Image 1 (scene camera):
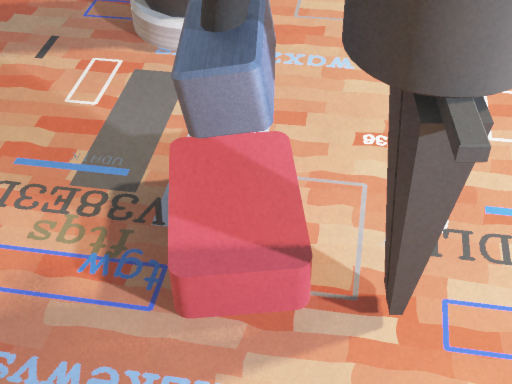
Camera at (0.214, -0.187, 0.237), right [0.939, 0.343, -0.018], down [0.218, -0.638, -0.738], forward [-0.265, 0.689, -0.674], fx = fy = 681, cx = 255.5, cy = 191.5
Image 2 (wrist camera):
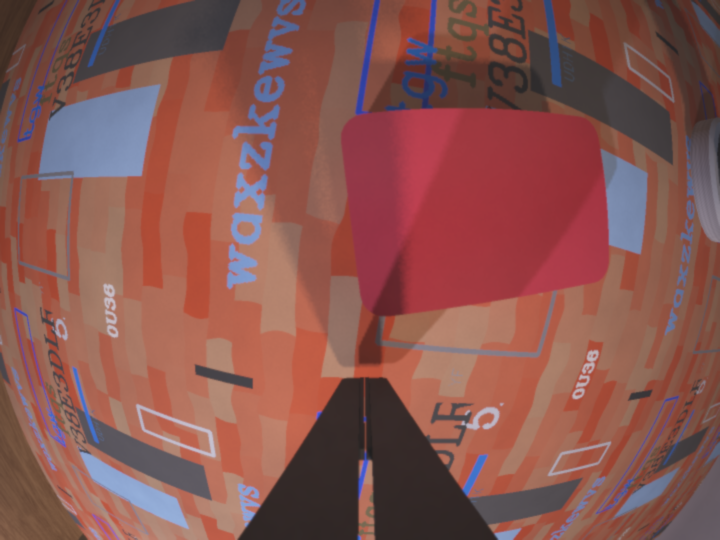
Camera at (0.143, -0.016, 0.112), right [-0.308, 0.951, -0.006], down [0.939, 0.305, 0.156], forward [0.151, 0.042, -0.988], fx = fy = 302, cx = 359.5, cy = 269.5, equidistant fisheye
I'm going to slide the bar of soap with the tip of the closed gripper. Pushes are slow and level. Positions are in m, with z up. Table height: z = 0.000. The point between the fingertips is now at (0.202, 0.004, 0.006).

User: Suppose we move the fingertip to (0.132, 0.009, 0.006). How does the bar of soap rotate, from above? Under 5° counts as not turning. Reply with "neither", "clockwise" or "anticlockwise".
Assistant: clockwise

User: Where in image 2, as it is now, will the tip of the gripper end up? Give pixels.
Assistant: (439, 215)

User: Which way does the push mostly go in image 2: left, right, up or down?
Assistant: up

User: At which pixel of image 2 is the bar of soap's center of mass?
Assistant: (486, 204)

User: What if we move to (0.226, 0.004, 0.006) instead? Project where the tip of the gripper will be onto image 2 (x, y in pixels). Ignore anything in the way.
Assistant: (347, 424)
